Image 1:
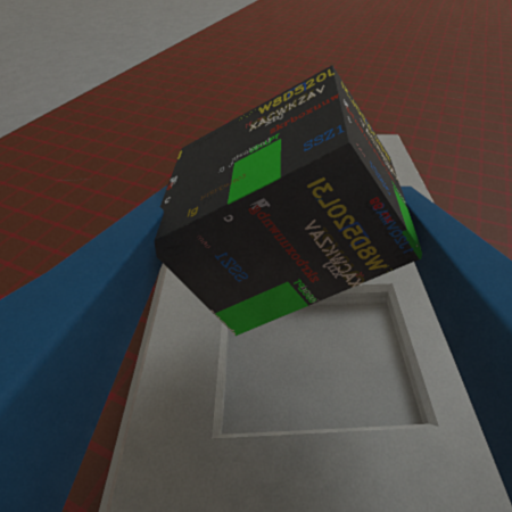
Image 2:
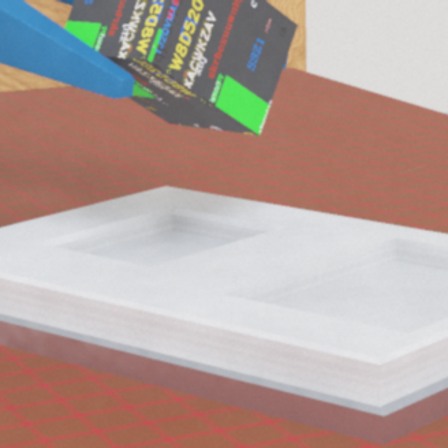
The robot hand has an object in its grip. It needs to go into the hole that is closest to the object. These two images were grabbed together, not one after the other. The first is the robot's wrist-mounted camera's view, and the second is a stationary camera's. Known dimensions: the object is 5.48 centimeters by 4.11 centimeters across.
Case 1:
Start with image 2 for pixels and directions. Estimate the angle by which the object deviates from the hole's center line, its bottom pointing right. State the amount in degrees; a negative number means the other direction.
-21

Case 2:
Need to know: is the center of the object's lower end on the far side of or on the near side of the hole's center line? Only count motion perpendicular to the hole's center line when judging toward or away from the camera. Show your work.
Image 2: bottom at (159, 94), hole at (161, 234)
Image 1: bottom at (320, 239), hole at (316, 348)
Let g be the gap along the axis, d the offset away from image 2's camera, and s the offset to the right in image 2
s ≈ 1.0 mm
In image 2 it looks 43.7 mm out along the axis: 0.97 g + 0.23 d = 43.7
In image 1 it looks 27.8 mm out along the axis: 0.59 g - 0.64 d + 0.5 s = 27.8
Solving: g = 45.3 mm, d = -0.9 mm
Answer: near side

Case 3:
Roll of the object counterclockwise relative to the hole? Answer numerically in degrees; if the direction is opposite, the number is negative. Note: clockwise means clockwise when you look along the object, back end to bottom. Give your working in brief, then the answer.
Across its bottom, its midline runs from (100, 56) to (213, 129)
Matched to the hole, that would run from (104, 56) to (209, 129)
So it's rolled about 3° clockwise
Answer: -3

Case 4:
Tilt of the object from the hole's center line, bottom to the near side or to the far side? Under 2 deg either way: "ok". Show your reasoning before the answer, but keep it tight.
If it were straight, the object would be seen about 81° from end-on
It's seen about 104° from end-on
Its back end leans 104 - 81 = 23° to the far side, so its bottom points to the near side
Answer: near side
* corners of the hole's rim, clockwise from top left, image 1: (229, 294), (388, 288), (429, 419), (219, 430)
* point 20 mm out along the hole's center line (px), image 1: (318, 305)
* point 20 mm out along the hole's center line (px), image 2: (159, 173)
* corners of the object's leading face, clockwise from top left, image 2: (56, 51), (147, 60), (259, 135), (169, 124)
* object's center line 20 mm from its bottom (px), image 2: (180, 35)
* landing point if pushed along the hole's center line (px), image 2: (165, 235)
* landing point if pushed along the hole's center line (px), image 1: (316, 344)

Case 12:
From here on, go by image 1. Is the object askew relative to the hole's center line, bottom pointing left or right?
right

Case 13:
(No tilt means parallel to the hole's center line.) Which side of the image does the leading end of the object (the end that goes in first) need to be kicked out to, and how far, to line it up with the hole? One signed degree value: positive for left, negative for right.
31°
